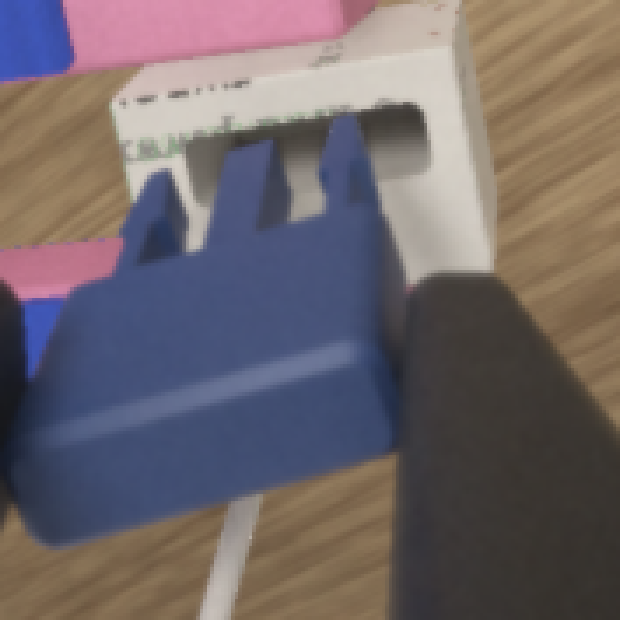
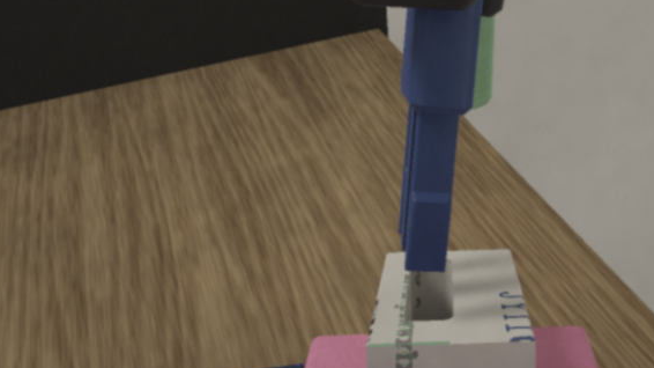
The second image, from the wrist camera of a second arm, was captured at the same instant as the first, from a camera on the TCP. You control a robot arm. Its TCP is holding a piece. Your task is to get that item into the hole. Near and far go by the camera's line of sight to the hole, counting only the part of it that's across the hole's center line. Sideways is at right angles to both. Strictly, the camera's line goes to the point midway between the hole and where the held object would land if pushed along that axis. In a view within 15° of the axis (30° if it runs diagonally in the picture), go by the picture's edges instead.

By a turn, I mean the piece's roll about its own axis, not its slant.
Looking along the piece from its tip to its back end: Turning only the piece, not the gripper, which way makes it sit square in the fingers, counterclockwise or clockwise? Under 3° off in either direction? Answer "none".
Counterclockwise
